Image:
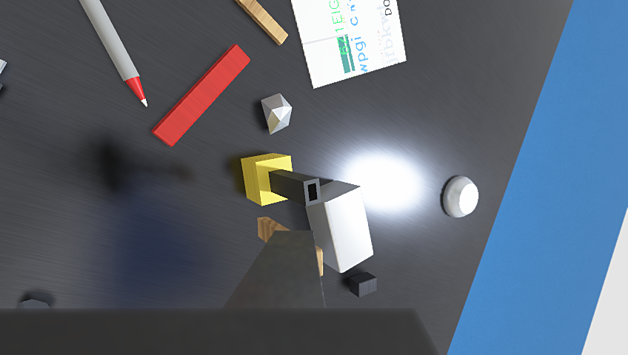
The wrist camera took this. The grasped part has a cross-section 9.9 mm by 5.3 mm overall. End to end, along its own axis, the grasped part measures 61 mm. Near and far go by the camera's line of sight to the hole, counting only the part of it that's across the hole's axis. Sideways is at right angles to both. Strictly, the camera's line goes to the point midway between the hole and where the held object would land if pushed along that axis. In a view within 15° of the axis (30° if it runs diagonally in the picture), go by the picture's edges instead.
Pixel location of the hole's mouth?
(312, 192)

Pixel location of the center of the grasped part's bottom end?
(262, 226)

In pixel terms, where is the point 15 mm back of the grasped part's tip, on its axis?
(272, 233)

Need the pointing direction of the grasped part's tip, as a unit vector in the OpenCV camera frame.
[-0.46, -0.09, 0.88]

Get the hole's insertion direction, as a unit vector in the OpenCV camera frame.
[-0.52, -0.13, 0.84]

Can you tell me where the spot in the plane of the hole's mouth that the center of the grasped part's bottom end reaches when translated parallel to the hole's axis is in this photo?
(254, 220)

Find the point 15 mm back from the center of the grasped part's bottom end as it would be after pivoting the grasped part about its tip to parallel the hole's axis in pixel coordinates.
(274, 234)

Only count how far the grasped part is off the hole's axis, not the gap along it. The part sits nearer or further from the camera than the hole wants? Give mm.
Nearer, 27.4 mm.

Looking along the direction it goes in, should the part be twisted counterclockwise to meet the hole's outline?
Yes.

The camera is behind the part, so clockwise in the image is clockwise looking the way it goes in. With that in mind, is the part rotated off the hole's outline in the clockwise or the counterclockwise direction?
It's rotated off in the clockwise direction.
